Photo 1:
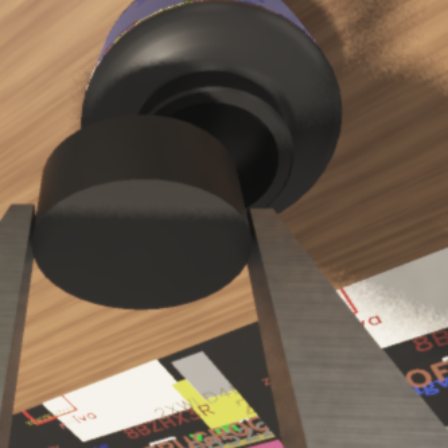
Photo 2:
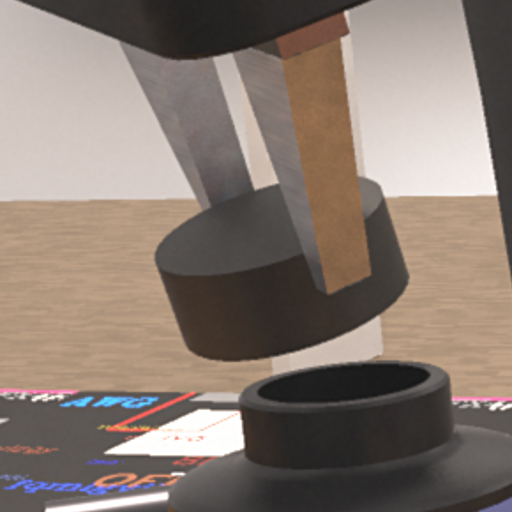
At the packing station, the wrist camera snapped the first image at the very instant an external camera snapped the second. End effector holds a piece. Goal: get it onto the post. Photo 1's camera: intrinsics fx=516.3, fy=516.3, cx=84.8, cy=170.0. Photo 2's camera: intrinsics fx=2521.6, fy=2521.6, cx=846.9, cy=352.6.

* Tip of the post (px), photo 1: (209, 163)
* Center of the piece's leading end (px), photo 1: (137, 189)
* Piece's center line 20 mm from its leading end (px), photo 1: (139, 253)
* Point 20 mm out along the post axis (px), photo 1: (213, 204)
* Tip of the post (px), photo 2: (344, 383)
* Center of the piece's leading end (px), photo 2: (297, 307)
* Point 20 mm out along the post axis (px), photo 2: (334, 291)
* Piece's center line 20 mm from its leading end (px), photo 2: (269, 224)
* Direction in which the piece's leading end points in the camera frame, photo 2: [0.21, 0.88, 0.42]
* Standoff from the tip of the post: 14 mm
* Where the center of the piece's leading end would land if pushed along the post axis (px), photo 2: (304, 370)
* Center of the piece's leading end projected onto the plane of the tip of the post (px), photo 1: (141, 162)
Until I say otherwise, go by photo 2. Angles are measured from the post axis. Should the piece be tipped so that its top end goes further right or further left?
right
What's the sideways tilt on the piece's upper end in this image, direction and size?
Left, 11°
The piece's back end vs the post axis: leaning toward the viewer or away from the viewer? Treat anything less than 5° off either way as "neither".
Toward
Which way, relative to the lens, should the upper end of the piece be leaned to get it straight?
Away from the lens
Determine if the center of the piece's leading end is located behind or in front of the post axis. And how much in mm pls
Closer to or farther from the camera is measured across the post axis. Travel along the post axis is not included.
Behind, 17 mm
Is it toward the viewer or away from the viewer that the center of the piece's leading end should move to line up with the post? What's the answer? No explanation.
Toward
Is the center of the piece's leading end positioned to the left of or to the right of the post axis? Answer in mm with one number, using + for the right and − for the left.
-8
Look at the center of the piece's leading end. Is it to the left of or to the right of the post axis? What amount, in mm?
Left, 8 mm
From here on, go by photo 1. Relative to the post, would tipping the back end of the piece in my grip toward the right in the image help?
No
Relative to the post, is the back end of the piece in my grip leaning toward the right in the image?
Yes
